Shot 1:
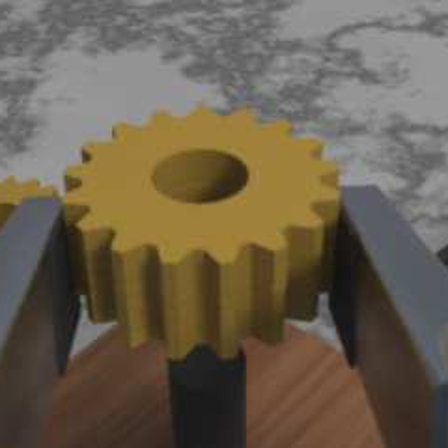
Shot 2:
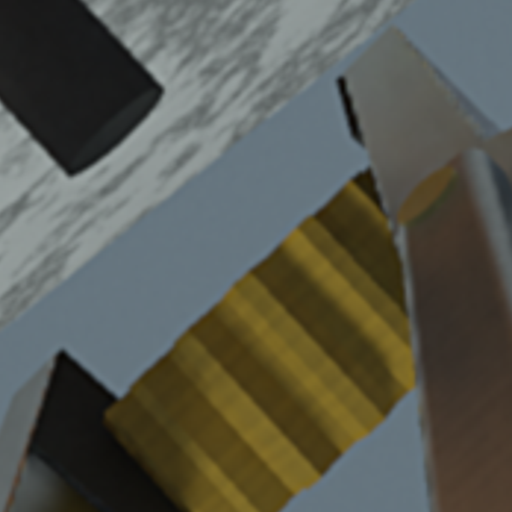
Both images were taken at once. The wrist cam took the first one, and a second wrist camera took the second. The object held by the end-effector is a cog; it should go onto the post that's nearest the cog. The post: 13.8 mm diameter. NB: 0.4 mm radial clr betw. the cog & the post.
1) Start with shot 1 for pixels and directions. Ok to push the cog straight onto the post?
Yes. It's lined up and straight, so push it straight on.
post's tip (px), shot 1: [206, 360]
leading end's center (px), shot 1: [203, 266]
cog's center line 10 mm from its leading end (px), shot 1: [201, 216]
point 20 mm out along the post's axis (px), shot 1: [203, 271]
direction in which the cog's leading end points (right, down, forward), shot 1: [0.04, 0.83, 0.55]
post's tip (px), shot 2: [116, 132]
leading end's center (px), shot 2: [253, 280]
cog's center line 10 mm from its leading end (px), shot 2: [320, 352]
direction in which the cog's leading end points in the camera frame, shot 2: [-0.68, -0.72, 0.12]
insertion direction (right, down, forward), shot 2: [-0.68, -0.72, 0.12]
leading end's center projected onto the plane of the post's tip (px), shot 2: [116, 132]
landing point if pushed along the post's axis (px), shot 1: [206, 360]
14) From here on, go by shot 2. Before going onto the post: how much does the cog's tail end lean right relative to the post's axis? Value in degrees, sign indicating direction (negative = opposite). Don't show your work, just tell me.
0
